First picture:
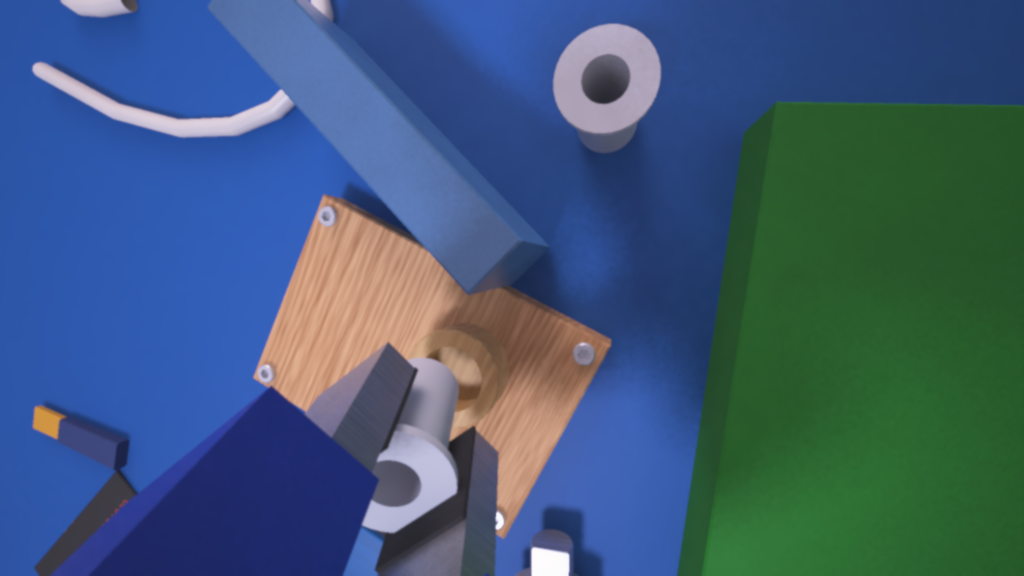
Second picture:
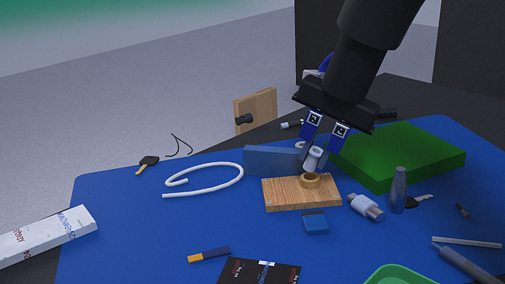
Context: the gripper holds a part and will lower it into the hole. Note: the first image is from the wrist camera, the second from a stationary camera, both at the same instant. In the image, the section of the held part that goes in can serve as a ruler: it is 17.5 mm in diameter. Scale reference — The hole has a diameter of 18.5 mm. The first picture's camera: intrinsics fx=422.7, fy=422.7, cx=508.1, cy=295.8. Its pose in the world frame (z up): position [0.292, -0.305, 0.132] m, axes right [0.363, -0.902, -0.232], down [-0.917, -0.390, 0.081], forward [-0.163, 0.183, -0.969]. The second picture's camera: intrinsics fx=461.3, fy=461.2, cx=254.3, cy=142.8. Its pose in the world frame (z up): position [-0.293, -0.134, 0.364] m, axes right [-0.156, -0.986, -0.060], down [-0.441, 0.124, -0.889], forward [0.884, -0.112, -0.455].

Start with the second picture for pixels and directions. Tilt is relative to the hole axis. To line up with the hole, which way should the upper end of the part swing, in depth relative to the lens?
Away from the lens
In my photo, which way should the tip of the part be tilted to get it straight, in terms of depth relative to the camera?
Toward the camera
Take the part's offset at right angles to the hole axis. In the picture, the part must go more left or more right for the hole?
More right
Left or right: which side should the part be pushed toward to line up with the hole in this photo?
right
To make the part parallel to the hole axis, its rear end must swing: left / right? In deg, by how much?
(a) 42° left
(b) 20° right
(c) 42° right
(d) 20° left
d
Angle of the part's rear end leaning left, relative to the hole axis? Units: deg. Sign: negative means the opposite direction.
-20
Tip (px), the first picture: (423, 388)
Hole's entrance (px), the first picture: (449, 379)
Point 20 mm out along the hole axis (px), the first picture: (418, 403)
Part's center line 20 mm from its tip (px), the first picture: (405, 443)
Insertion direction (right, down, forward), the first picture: [0.23, -0.08, 0.97]
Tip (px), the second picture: (308, 168)
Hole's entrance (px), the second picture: (310, 176)
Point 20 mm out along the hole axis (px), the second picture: (310, 164)
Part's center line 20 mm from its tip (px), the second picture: (313, 157)
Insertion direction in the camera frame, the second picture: [0.06, 0.89, 0.45]
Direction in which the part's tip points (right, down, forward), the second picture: [-0.27, 0.80, 0.54]
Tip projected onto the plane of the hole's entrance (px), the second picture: (308, 176)
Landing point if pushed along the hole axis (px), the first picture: (444, 374)
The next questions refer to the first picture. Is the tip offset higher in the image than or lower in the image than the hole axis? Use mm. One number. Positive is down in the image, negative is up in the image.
-1
